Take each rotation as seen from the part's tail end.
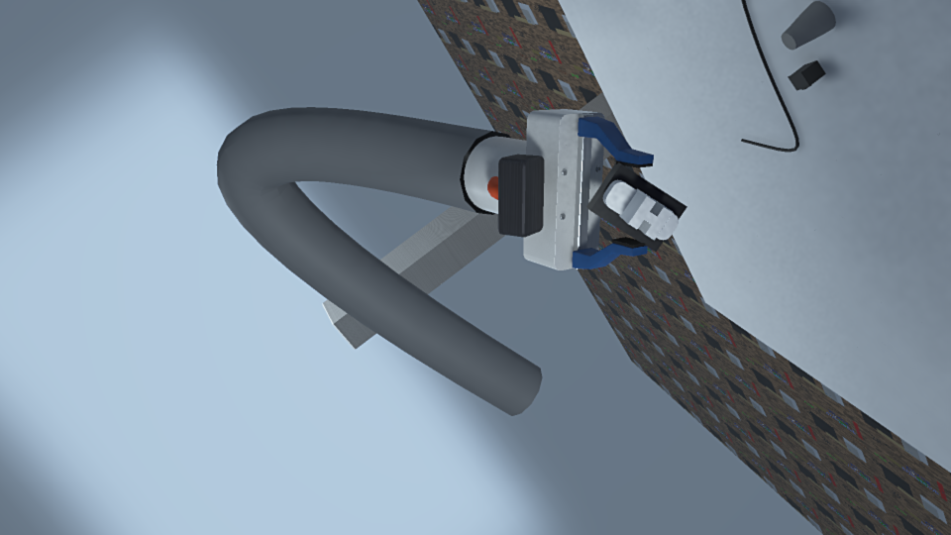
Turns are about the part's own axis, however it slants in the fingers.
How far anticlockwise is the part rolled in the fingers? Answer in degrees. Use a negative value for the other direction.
31

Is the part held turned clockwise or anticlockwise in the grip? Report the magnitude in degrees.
31° anticlockwise
